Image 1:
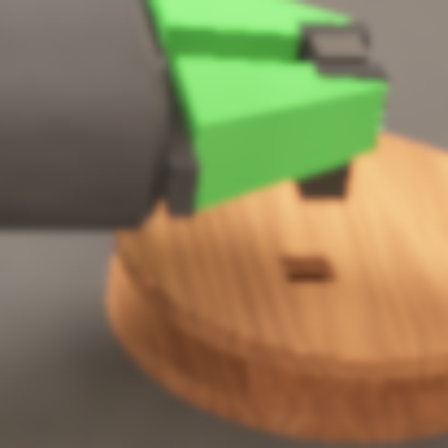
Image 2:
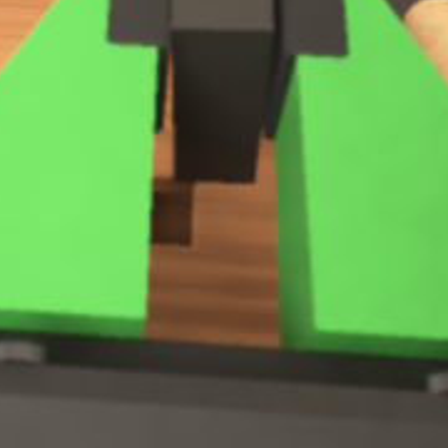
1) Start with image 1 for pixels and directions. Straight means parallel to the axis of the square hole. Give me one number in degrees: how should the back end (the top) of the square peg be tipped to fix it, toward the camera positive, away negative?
+3°

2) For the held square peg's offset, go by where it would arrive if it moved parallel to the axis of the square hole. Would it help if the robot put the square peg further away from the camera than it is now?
Yes

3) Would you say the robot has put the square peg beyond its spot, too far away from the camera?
No
